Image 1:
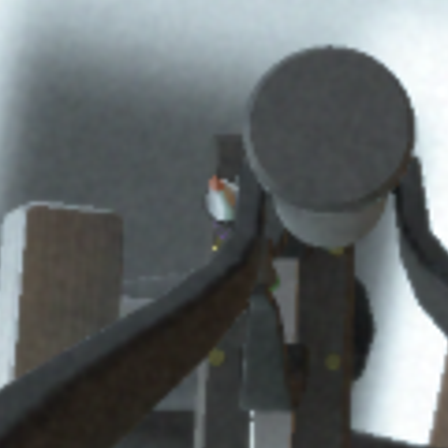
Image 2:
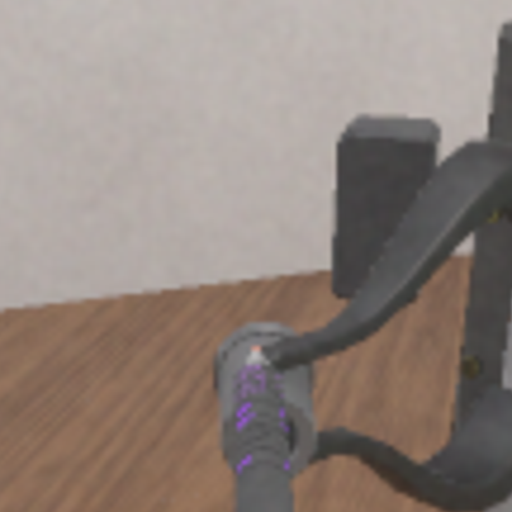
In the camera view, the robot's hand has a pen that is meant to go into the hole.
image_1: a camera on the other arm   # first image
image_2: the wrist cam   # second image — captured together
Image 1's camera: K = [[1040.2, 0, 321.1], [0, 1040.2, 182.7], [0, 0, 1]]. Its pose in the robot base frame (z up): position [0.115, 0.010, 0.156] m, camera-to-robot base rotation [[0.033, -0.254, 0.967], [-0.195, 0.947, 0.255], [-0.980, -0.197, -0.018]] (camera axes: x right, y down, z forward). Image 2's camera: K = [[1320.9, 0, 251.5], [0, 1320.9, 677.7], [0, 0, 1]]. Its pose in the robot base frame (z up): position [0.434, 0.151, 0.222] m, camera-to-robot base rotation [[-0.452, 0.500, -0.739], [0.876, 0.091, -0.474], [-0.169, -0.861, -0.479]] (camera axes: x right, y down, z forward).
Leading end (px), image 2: [256, 347]
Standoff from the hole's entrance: 2.0 mm
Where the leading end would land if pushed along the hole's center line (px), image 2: [255, 343]
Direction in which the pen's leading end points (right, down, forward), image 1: [-0.01, -0.22, -0.97]
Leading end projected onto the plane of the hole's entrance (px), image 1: [212, 175]
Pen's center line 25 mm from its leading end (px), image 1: [231, 213]
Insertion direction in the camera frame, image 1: [-0.01, -0.22, -0.97]
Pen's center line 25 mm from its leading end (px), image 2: [259, 408]
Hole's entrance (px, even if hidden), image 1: [330, 191]
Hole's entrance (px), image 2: [268, 441]
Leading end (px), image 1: [214, 178]

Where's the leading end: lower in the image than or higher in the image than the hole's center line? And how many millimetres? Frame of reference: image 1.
2.4 mm higher
